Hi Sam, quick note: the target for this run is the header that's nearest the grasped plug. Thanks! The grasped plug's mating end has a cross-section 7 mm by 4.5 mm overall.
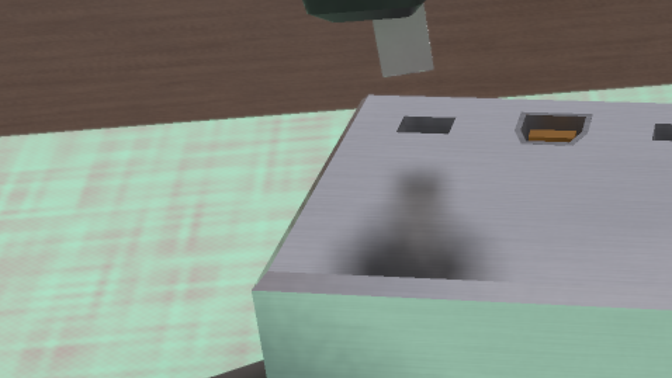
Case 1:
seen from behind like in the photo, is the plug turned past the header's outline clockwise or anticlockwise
anticlockwise

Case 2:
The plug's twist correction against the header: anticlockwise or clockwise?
The twist correction is clockwise.

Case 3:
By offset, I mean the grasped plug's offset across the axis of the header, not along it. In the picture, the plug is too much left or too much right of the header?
Too much left

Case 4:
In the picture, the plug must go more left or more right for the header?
More right

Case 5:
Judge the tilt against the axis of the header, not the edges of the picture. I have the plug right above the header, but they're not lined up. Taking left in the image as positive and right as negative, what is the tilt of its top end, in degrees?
3°

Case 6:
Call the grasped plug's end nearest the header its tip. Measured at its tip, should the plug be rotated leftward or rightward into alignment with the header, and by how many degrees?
Leftward, 3°

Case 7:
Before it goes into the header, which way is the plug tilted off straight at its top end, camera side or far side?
Camera side

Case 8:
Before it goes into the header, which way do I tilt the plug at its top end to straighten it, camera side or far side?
Far side
